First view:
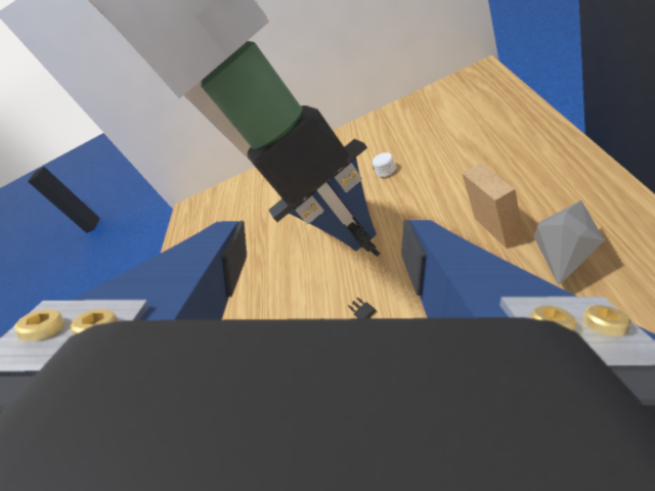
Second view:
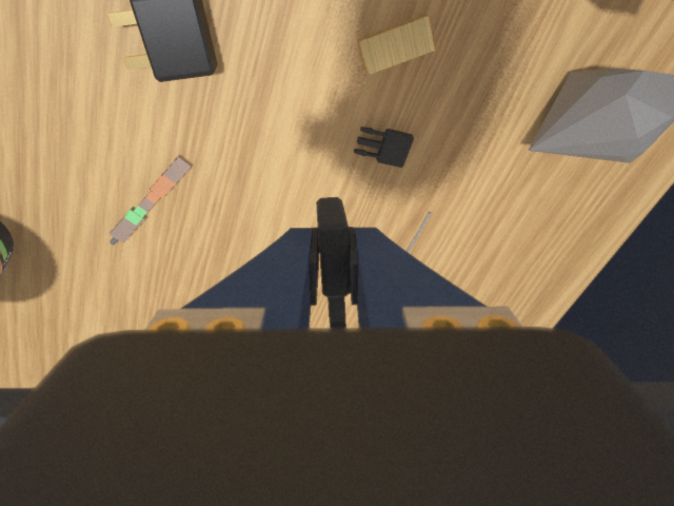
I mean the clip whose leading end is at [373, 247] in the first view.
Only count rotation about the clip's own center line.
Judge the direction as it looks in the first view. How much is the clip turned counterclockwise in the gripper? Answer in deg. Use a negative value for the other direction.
-2.9
